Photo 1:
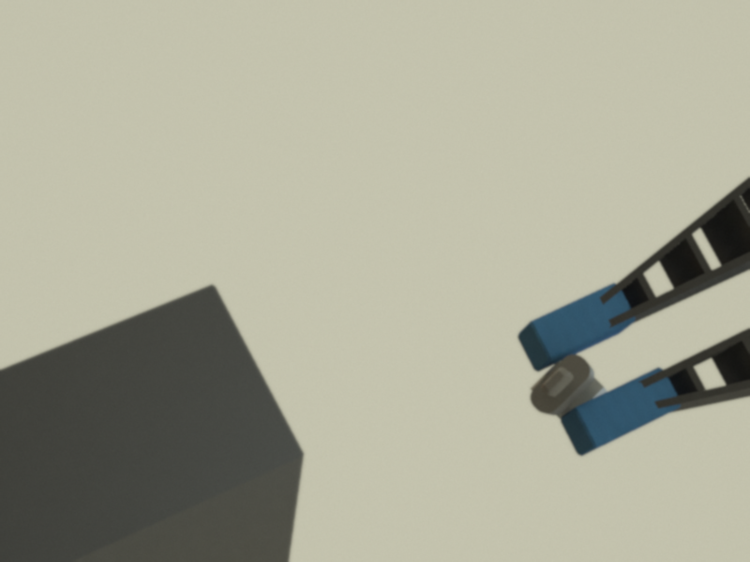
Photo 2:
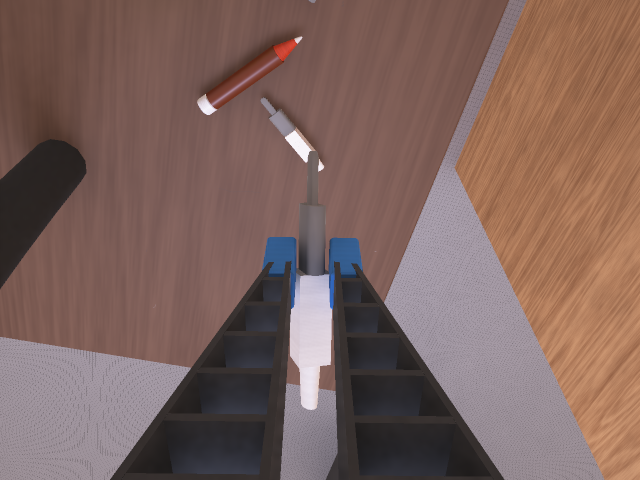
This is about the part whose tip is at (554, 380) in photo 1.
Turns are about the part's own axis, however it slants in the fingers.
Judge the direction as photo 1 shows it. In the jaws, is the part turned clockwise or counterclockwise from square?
counterclockwise
